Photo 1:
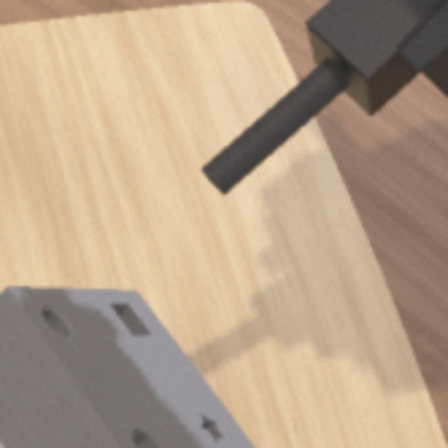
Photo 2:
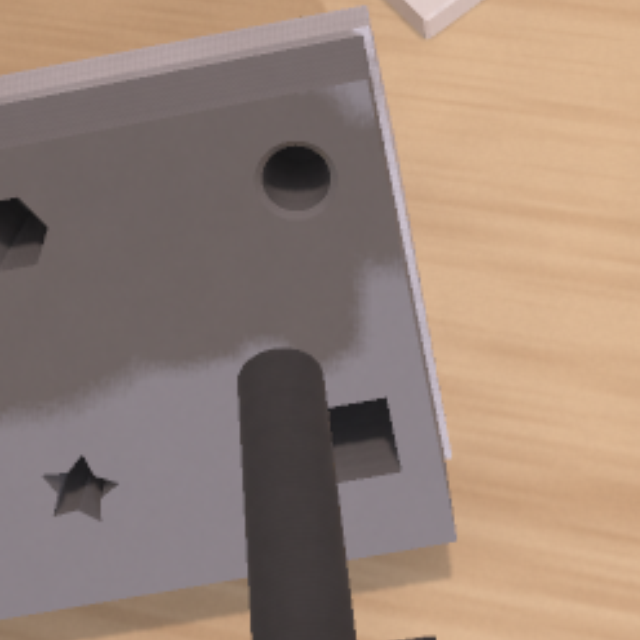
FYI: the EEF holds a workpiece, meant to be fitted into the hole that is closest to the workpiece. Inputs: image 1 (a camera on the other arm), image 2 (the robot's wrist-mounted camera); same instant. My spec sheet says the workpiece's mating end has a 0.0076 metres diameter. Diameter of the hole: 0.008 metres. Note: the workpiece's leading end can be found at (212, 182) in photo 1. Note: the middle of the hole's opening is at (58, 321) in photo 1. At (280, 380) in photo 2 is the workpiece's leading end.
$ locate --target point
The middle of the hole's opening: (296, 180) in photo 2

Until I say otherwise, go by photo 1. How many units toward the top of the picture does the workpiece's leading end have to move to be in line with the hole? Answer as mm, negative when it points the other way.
2.3
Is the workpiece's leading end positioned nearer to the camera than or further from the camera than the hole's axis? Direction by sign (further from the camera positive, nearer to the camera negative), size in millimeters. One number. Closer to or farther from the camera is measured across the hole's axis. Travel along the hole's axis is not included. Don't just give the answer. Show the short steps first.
Photo 1: tip at (212, 182), hole at (58, 321)
Photo 2: tip at (280, 380), hole at (296, 180)
Let g be the gap along the axis, d the offset away from photo 1's camera, and s the offset downward in photo 1
s ≈ 2.3 mm
In photo 1 it looks 42.9 mm out along the axis: 0.91 g + 0.41 d = 42.9
In photo 2 it looks 17.6 mm out along the axis: 0.31 g + 0.77 d + 0.57 s = 17.6
Solving: g = 45.9 mm, d = 2.7 mm
Answer: 2.7
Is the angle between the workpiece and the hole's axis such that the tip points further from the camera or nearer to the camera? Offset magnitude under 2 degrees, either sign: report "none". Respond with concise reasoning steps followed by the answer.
If it were straight, the workpiece would be seen about 78° from end-on
It's seen about 95° from end-on
Its tail end leans 95 - 78 = 17° further from the camera, so its tip points nearer to the camera
Answer: Nearer
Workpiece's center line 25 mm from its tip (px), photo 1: (300, 105)
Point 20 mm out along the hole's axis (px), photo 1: (119, 261)
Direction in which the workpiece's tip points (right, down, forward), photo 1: [-0.75, 0.65, 0.14]
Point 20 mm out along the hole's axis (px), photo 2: (291, 240)
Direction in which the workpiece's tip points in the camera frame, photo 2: [-0.09, -0.58, 0.81]
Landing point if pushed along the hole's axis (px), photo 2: (293, 211)
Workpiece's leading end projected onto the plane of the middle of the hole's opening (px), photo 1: (69, 325)
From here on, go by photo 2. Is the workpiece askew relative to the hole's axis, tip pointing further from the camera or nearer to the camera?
Nearer
